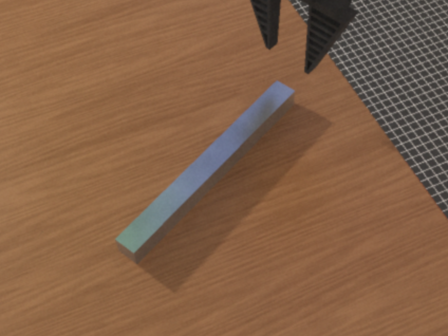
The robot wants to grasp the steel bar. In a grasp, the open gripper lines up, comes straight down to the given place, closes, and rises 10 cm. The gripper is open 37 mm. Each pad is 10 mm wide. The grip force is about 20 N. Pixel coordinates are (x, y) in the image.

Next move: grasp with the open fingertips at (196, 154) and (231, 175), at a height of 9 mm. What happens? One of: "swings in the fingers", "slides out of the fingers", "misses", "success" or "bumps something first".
success
